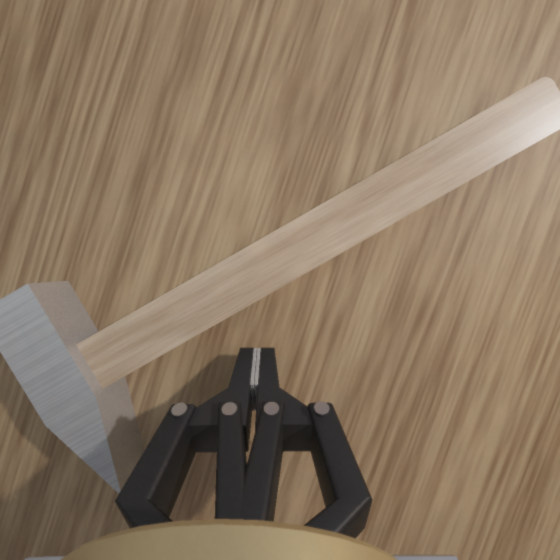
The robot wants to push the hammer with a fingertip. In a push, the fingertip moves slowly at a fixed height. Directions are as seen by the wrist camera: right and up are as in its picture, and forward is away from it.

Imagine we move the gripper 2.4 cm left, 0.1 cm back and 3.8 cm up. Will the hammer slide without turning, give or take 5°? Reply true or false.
false

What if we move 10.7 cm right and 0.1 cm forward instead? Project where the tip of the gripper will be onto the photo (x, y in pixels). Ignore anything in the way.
(526, 359)

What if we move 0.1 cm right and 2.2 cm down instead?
(259, 416)

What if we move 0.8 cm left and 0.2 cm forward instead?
(239, 359)

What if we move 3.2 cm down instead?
(258, 442)
